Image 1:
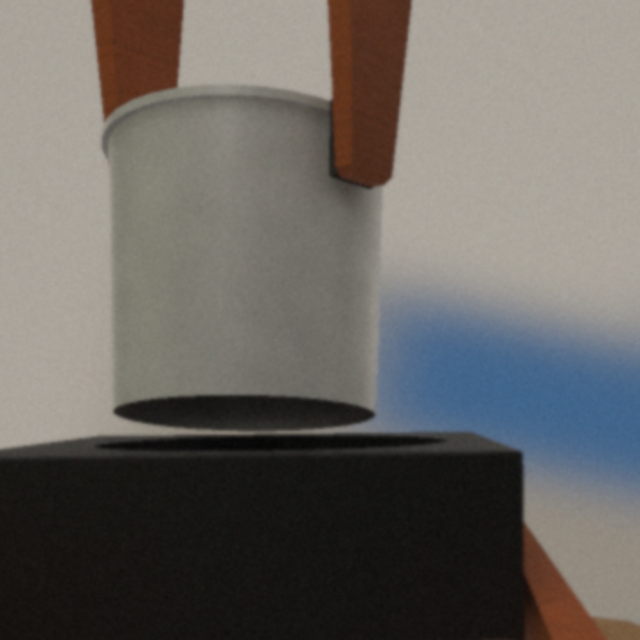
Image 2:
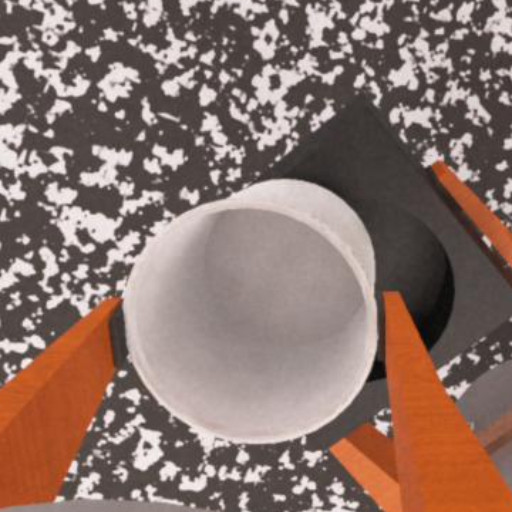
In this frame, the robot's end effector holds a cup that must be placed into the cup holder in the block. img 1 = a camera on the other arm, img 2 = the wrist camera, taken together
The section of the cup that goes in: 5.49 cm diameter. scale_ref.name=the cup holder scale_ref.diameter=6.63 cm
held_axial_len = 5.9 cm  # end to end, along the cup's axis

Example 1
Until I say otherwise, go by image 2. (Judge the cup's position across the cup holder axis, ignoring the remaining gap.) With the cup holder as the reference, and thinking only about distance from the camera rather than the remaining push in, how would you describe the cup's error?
Closer to the camera than the target
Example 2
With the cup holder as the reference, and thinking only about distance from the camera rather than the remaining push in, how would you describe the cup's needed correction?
Further from the camera
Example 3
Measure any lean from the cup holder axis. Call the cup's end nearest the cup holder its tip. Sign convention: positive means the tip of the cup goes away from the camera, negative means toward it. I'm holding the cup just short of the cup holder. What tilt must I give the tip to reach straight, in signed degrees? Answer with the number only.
-7
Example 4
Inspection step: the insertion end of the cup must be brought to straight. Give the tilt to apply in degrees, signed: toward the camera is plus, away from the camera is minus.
7°
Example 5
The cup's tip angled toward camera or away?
away
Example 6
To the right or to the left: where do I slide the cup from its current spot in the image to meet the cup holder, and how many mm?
To the right, 22 mm
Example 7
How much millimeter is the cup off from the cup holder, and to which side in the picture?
22 mm to the left
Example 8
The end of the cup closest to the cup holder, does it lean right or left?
It leans right.
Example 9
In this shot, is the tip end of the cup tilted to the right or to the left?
It's tilted to the right.
